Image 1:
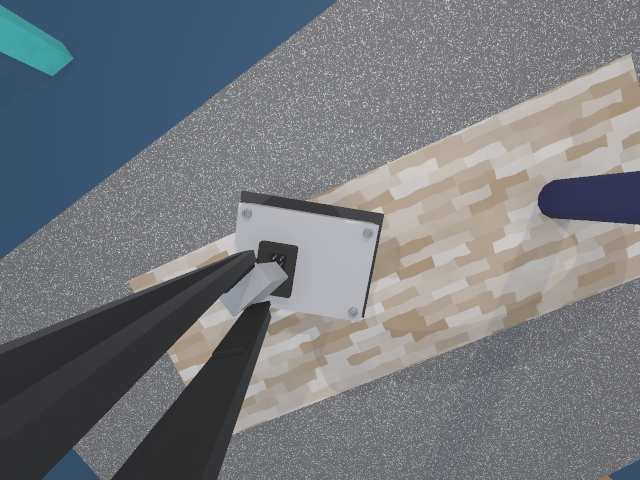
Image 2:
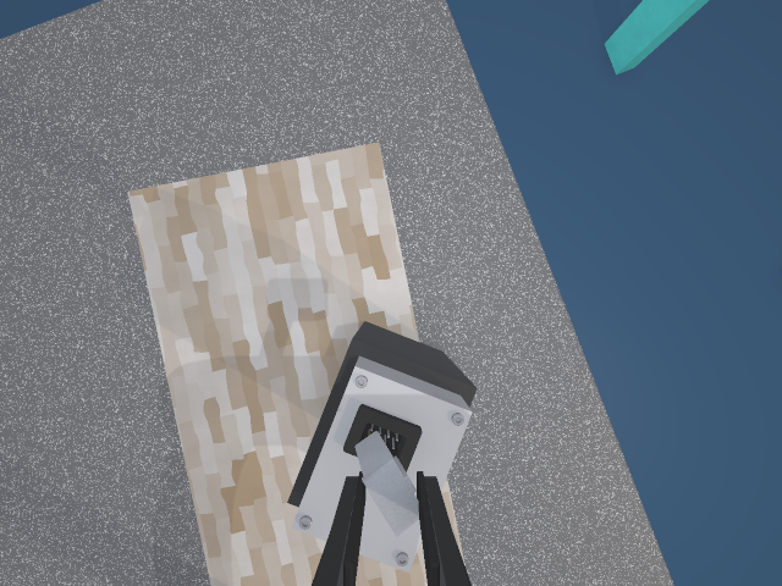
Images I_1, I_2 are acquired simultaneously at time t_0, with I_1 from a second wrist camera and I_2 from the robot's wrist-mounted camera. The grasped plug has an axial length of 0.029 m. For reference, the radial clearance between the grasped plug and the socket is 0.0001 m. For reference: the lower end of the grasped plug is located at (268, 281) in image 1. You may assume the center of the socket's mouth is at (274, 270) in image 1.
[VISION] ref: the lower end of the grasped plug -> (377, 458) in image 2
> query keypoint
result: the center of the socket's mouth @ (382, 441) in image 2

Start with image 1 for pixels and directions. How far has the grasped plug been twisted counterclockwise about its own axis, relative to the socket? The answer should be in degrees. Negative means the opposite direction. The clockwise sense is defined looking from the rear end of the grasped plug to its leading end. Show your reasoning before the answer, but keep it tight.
Across its leading end, its midline runs from (261, 273) to (275, 289)
Matched to the socket, that would run from (258, 279) to (278, 283)
So it's rolled about 38° clockwise
Final answer: -38
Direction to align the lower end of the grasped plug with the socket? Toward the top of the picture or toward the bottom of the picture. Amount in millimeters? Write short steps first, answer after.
Leading end at (268, 281), socket at (274, 270)
Gap along the axis ≈ 15.8 mm
Pushed straight in, it lands at (274, 273)
Its miss has a component of 3.2 px toward the bottom of the picture
Scale that way ≈ 1.67 px/mm
Offset = 3.2 / 1.67 = 1.9 mm
Final answer: up, 1.9 mm
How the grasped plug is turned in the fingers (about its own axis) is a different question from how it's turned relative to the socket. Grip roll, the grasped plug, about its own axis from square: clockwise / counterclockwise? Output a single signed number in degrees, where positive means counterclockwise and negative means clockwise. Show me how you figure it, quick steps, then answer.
Across its leading end, its midline runs from (261, 273) to (275, 289)
Square in the fingers, that would run from (266, 271) to (270, 291)
So it's rolled about 31° counterclockwise
Final answer: 31
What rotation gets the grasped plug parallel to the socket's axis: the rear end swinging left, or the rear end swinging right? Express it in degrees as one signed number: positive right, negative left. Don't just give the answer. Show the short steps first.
Leading end at (268, 281)
20 mm back along its center line: (252, 286)
If it were straight, that would be at (258, 295)
The difference has a component of 6.0 px left
At about 2.24 px/mm, that's 6.0 / 2.24 = 2.7 mm
Its rear end leans asin(2.7 / 20) = 8° that way, so its leading end points right
Final answer: 8
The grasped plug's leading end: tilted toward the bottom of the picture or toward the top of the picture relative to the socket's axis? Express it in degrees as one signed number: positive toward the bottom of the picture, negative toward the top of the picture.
11
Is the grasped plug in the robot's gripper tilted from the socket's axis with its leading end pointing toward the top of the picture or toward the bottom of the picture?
down
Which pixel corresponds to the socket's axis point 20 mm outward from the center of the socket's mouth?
(267, 280)
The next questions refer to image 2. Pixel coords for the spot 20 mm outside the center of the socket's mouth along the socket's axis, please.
(382, 465)
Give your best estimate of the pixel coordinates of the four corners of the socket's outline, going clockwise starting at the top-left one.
(366, 422), (407, 437), (398, 460), (358, 444)
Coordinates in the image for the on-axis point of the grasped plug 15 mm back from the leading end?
(385, 476)
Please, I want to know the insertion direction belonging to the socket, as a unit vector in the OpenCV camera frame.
[-0.02, -0.01, 1.00]
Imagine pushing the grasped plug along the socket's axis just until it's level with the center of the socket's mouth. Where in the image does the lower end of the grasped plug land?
(378, 439)
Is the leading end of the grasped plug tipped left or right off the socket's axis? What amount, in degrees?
left, 12°
